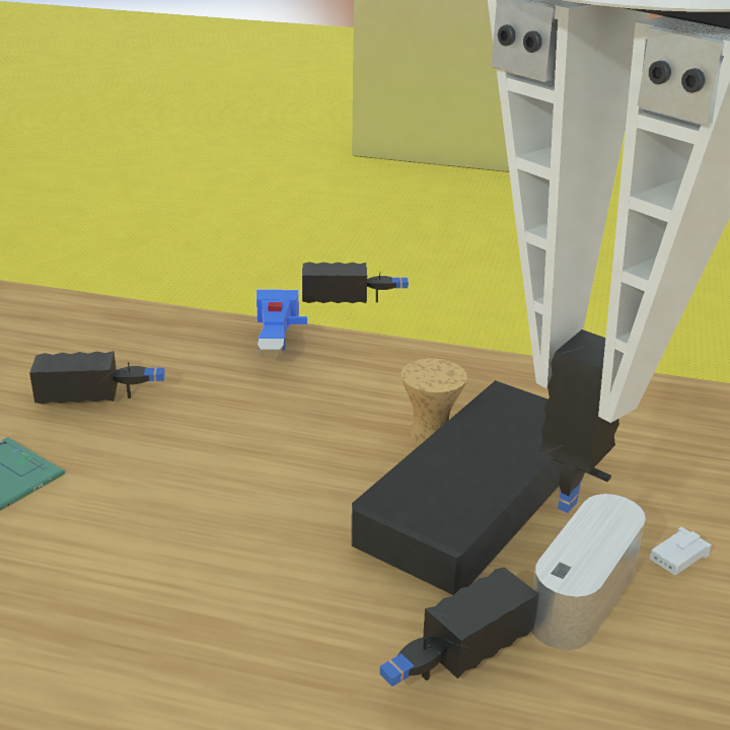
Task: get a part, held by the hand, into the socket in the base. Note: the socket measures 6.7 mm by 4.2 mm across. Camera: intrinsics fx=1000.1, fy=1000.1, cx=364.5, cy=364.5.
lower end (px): (567, 506)
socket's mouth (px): (561, 569)
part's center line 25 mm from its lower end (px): (578, 437)
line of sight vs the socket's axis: 49.3 deg
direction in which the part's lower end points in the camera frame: [-0.02, 0.84, 0.53]
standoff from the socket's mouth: 27.9 mm
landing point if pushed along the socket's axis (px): (556, 577)
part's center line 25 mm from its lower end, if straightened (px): (578, 436)

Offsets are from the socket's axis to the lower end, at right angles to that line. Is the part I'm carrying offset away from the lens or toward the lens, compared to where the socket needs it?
It's offset toward the lens.

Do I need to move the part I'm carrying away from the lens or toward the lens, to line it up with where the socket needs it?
I need to move it away from the lens.

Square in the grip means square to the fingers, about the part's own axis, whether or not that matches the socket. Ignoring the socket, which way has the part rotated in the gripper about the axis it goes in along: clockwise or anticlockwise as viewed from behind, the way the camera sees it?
anticlockwise

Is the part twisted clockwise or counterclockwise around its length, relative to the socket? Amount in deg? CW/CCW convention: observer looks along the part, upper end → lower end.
3.7 deg clockwise

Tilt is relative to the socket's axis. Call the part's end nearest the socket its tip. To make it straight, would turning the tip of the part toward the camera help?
Yes

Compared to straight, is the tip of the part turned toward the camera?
No

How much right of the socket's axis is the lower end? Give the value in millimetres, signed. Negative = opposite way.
-1.0

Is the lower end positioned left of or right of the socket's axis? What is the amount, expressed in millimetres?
1.0 mm left
